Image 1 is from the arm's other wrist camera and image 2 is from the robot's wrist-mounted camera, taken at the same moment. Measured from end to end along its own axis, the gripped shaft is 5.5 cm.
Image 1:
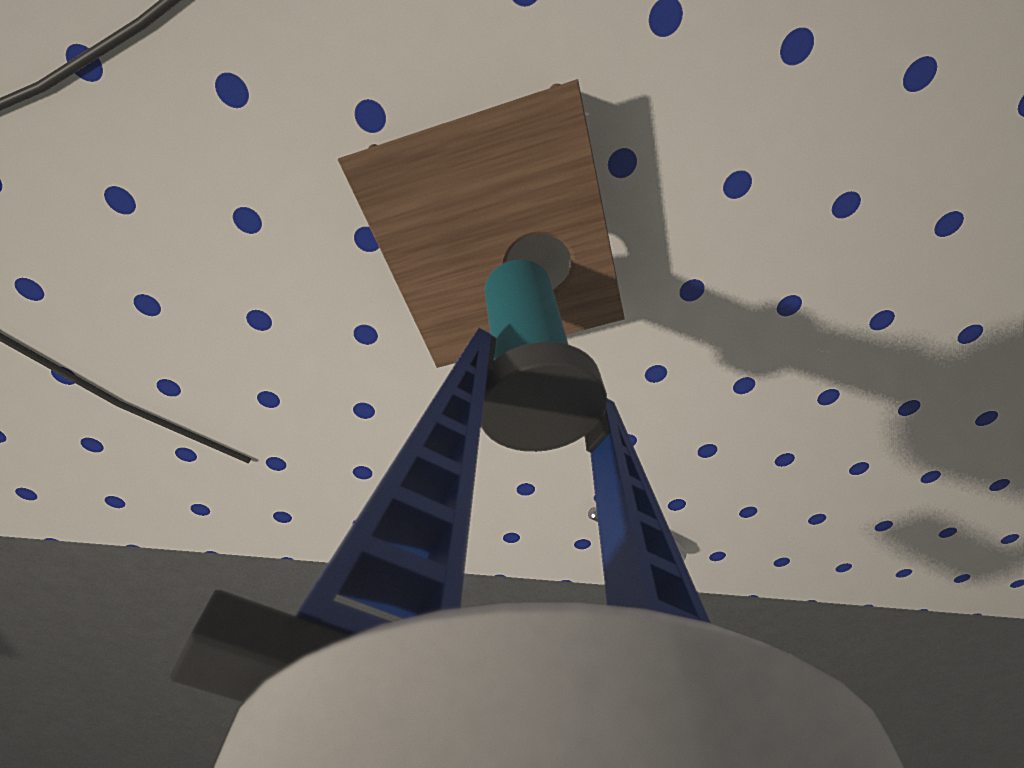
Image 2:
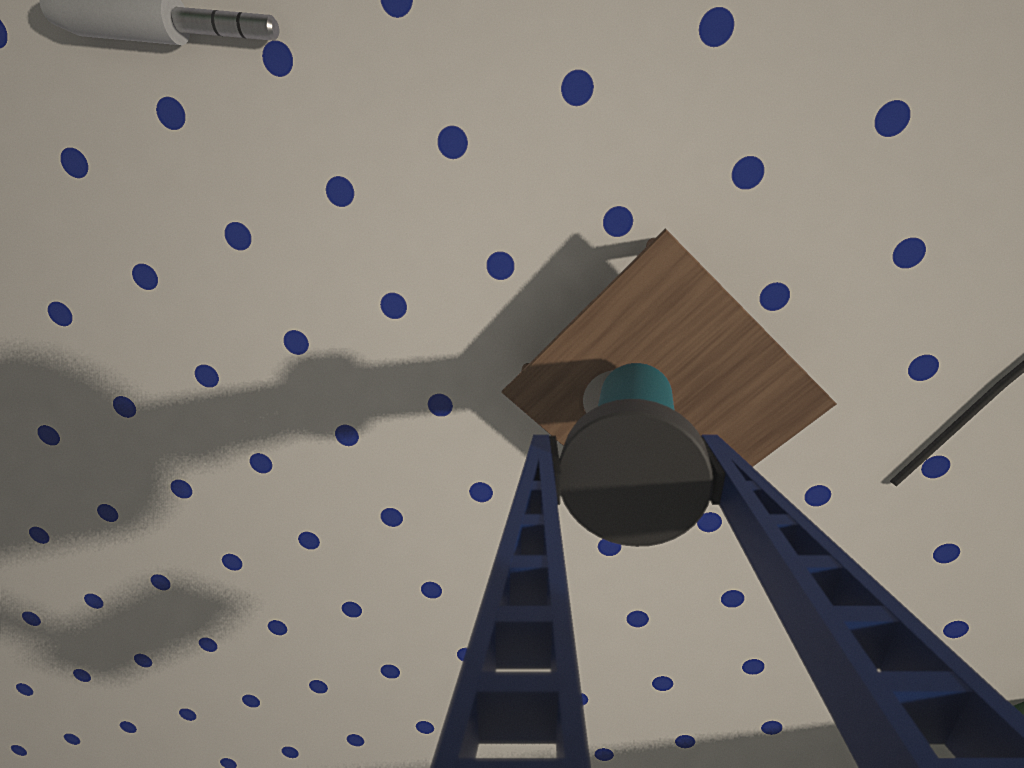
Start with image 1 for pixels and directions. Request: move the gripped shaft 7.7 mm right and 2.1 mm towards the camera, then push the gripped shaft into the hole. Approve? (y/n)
No. Swing the gripped shaft's tail end 4 degrees left and 7 degrees towards the camera, pivoting on its leading end. Then make that move, and slide it straight in.
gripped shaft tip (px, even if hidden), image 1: (517, 286)
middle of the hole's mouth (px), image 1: (539, 266)
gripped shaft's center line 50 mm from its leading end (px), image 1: (540, 397)
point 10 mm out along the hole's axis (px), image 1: (541, 280)
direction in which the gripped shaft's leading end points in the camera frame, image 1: [-0.11, -0.70, 0.70]
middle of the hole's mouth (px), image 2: (616, 402)
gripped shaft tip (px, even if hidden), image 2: (636, 394)
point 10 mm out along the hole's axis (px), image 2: (619, 415)
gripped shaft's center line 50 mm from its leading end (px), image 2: (632, 472)
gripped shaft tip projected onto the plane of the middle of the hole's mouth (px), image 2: (633, 384)
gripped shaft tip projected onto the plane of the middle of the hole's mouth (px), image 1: (516, 274)

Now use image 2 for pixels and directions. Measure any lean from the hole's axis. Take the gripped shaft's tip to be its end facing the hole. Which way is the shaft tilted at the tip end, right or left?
Right

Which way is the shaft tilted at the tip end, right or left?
Right
